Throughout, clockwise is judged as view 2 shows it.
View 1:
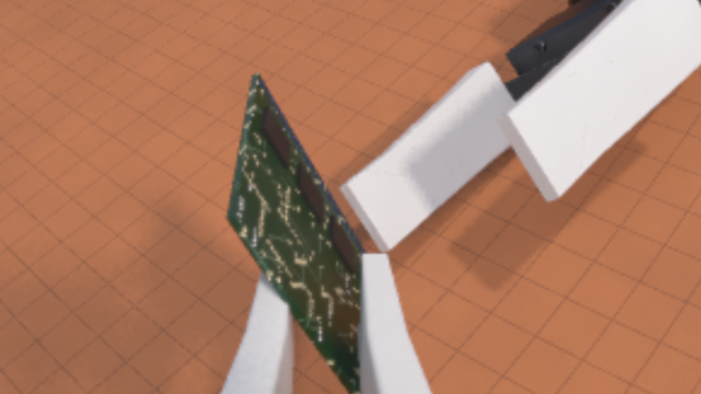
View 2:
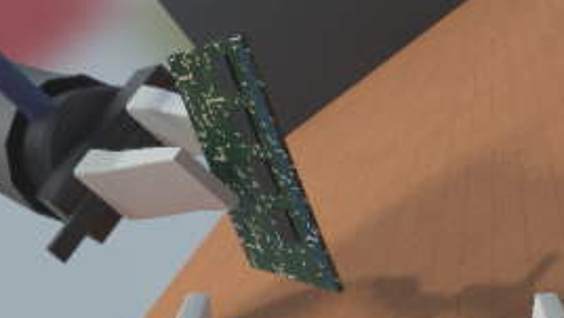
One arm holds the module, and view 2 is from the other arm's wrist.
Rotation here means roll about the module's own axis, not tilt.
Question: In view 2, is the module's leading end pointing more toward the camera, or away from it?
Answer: toward
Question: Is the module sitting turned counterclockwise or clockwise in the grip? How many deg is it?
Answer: 27° clockwise
